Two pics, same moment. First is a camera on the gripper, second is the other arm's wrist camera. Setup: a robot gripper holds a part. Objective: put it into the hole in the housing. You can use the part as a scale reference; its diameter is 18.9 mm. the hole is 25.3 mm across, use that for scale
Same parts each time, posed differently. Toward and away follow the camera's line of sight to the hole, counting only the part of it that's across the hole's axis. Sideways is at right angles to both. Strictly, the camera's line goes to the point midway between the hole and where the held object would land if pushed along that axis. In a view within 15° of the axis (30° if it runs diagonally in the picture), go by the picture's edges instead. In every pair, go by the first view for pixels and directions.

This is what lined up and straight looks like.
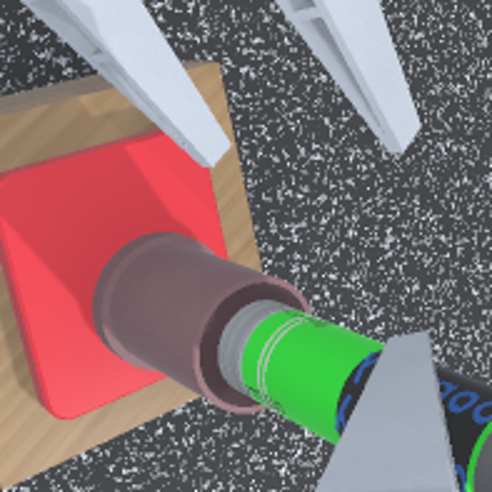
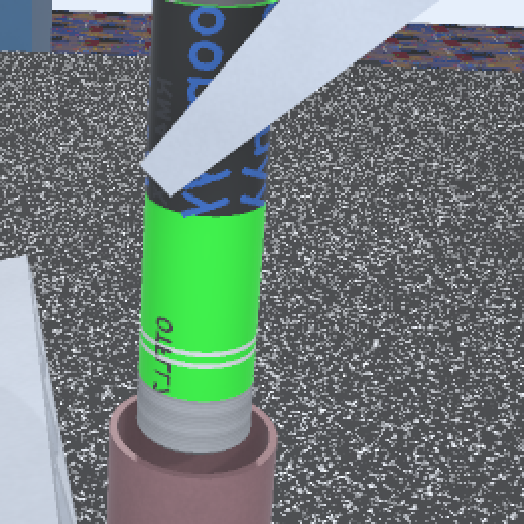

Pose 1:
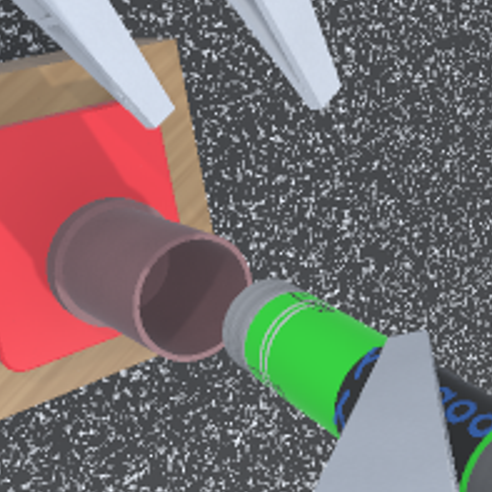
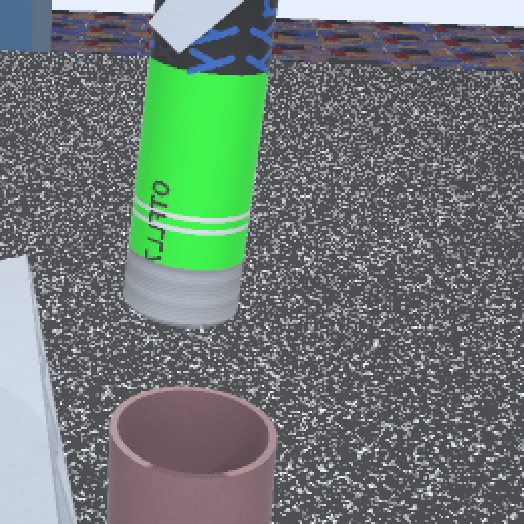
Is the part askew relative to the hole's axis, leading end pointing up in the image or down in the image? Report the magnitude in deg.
Up, 5 degrees
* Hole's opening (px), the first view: [195, 297]
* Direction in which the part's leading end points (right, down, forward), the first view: [-0.61, -0.16, 0.78]

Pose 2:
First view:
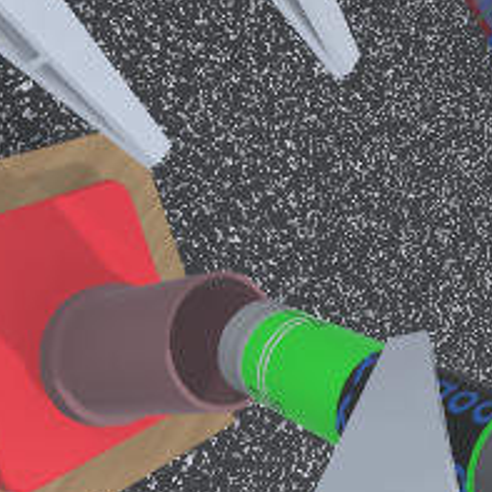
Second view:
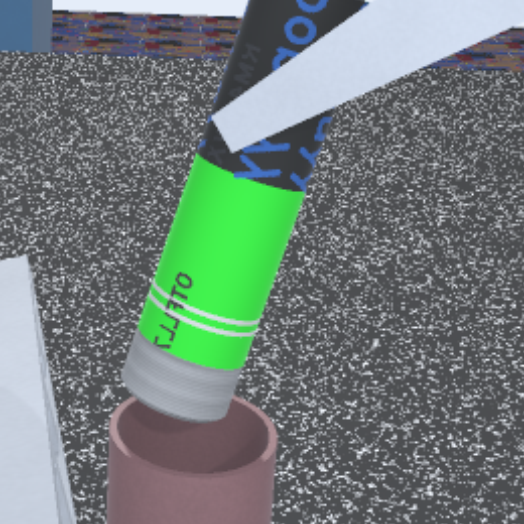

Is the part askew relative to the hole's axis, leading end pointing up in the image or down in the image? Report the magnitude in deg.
Up, 17 degrees

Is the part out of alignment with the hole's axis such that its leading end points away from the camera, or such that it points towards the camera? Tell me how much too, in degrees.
Away, 7 degrees

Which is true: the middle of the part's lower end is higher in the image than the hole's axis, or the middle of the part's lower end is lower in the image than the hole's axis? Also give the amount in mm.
Lower, 2 mm
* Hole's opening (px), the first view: [225, 340]
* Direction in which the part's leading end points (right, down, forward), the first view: [-0.64, -0.07, 0.77]

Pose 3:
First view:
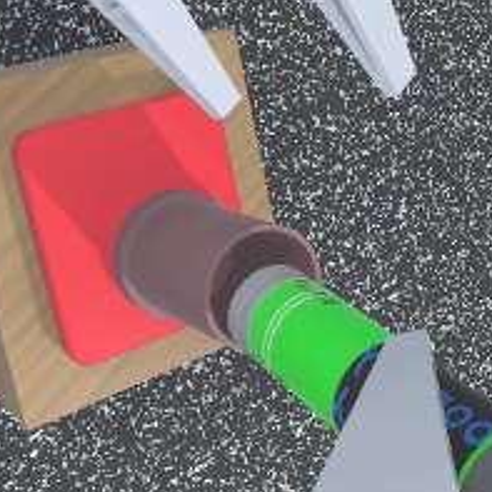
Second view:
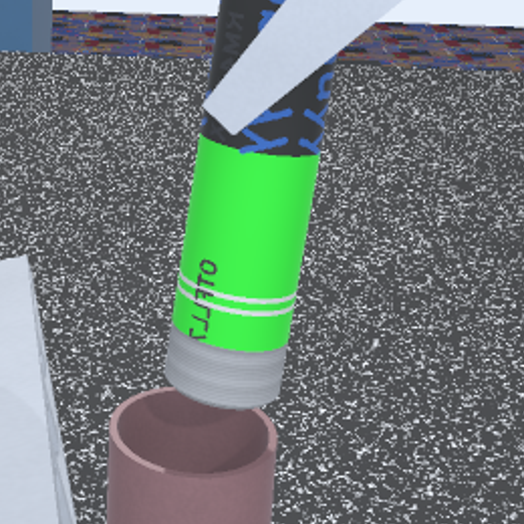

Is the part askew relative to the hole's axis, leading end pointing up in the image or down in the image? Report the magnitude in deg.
Up, 8 degrees

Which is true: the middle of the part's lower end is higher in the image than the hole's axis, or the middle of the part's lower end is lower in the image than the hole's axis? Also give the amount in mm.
Lower, 3 mm
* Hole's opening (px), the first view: [265, 289]
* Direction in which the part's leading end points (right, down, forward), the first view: [-0.58, -0.21, 0.79]

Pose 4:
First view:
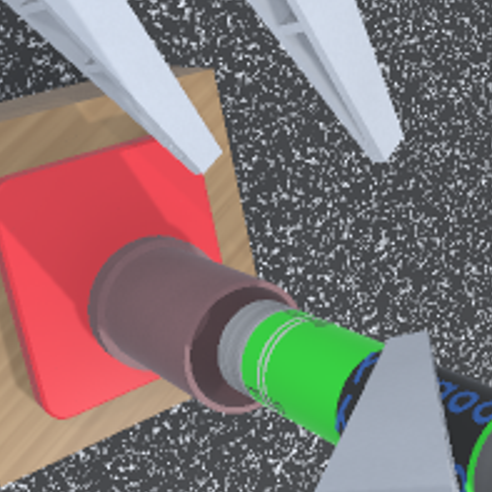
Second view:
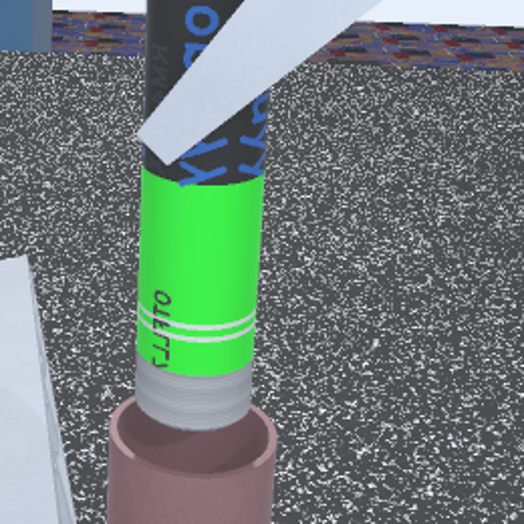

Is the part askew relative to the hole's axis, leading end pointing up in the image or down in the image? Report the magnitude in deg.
0 degrees

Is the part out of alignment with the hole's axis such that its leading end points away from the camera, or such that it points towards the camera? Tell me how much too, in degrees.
0 degrees

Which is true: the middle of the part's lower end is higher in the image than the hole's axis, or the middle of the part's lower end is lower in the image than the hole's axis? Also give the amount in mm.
Higher, 1 mm
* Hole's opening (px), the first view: [246, 346]
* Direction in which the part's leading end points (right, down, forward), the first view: [-0.64, -0.07, 0.77]

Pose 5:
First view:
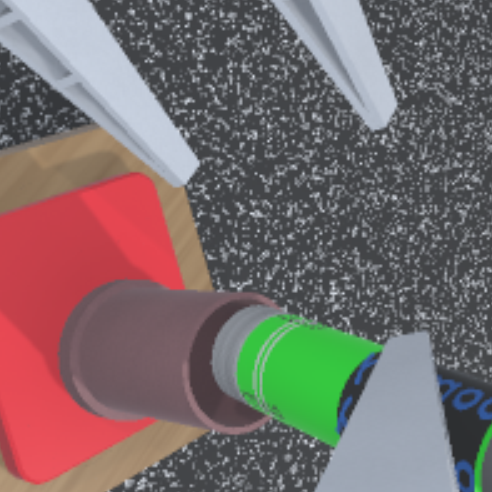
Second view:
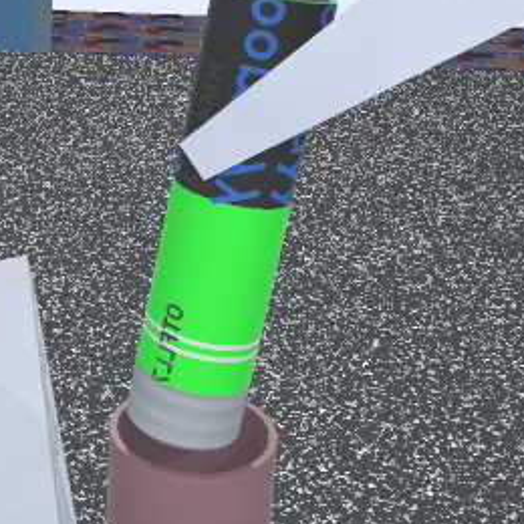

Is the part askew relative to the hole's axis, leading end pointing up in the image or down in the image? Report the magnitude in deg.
Up, 9 degrees

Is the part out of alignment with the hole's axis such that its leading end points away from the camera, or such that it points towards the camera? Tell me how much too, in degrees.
Away, 3 degrees

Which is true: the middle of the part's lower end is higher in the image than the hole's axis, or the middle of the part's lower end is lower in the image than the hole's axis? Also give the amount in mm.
Higher, 2 mm
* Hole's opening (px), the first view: [242, 362]
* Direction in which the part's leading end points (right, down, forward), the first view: [-0.66, -0.05, 0.75]
